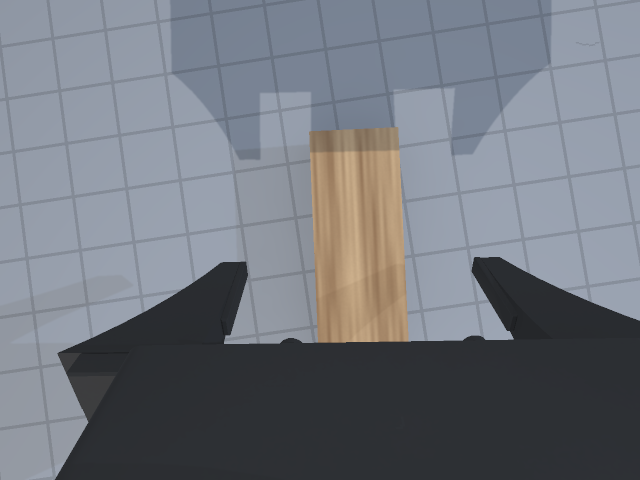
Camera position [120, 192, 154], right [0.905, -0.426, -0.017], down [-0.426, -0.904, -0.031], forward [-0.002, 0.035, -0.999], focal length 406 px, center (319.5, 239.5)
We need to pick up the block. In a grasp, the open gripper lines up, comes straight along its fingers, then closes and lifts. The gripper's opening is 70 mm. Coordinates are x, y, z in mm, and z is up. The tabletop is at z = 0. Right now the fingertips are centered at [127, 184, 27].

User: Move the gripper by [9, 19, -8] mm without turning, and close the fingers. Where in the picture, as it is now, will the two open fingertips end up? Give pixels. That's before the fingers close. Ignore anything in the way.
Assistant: [253, 202] and [463, 198]

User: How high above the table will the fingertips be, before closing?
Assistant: 19 mm

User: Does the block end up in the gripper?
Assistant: No
